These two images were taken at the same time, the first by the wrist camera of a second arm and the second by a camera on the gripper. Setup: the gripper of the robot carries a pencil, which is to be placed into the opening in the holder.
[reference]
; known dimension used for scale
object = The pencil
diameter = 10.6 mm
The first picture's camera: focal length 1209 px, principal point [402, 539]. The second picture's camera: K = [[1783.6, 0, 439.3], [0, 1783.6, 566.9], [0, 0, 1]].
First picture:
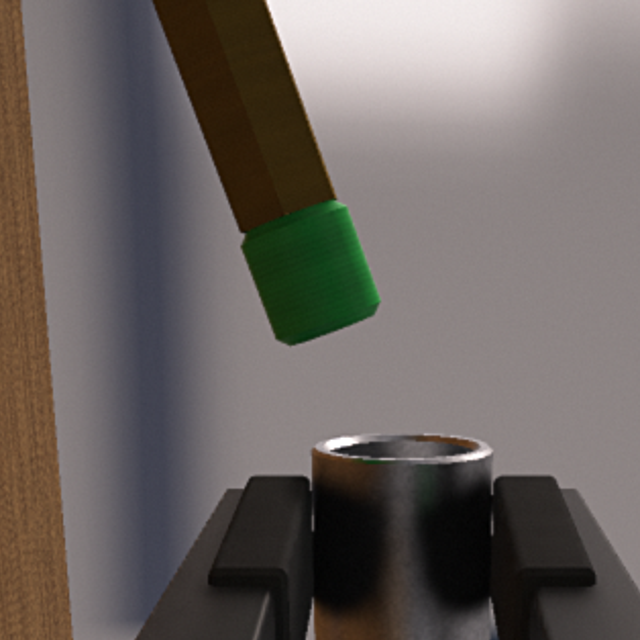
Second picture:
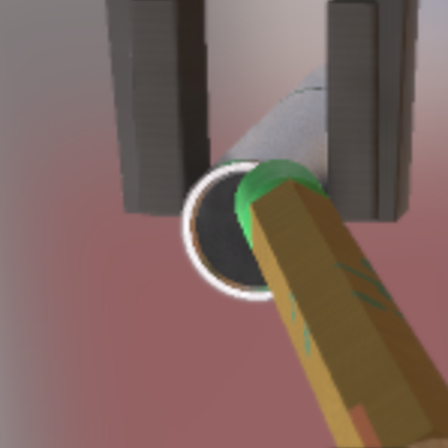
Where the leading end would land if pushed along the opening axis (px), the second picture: [299, 176]
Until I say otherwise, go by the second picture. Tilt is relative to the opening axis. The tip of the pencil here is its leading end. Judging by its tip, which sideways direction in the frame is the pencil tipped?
Left
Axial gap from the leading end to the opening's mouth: 12.2 mm
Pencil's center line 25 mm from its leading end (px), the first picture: [234, 66]
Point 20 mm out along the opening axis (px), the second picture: [212, 277]
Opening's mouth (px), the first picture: [402, 445]
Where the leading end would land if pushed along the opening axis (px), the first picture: [333, 457]
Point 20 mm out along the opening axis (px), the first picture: [402, 246]
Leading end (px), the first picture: [332, 330]
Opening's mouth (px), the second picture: [251, 232]
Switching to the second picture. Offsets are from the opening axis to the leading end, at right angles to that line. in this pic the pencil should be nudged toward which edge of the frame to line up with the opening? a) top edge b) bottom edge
b
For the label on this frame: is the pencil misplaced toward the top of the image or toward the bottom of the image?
Top
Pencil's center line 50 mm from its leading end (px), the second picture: [345, 326]
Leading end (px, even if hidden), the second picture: [278, 201]
